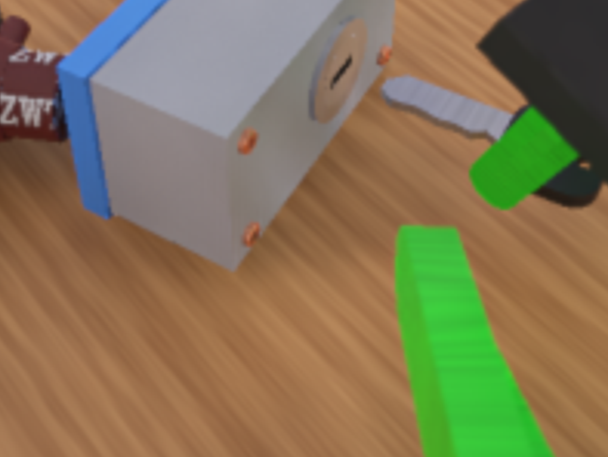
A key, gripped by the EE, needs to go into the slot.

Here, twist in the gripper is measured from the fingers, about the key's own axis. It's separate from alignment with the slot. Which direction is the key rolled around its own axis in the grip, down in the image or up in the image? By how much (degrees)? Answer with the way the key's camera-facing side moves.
Can't tell exactly from this view: somewhere between 11 degrees up and 22 degrees down. A closer look or another angle would help.

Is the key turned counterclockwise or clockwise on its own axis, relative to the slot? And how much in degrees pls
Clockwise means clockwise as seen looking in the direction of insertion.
Can't tell exactly from this view: somewhere between 18 degrees clockwise and 15 degrees counterclockwise. A closer look or another angle would help.

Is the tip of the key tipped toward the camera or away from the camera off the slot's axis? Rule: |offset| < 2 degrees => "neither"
neither

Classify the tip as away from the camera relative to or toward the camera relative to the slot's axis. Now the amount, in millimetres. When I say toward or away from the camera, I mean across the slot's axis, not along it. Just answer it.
0 mm

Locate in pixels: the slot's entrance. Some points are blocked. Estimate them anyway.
(341, 71)

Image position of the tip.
(384, 87)

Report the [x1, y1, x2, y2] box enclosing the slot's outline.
[330, 52, 352, 90]

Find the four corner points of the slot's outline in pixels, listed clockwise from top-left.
(352, 52), (351, 62), (330, 90), (330, 80)

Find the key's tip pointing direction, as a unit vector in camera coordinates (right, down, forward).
[-0.86, -0.32, 0.40]

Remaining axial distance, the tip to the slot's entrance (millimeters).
9 mm

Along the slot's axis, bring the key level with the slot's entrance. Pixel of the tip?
(341, 71)

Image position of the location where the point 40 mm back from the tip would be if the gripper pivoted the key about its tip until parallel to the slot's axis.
(584, 165)

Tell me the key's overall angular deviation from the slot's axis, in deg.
0 degrees

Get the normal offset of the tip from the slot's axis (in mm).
0 mm
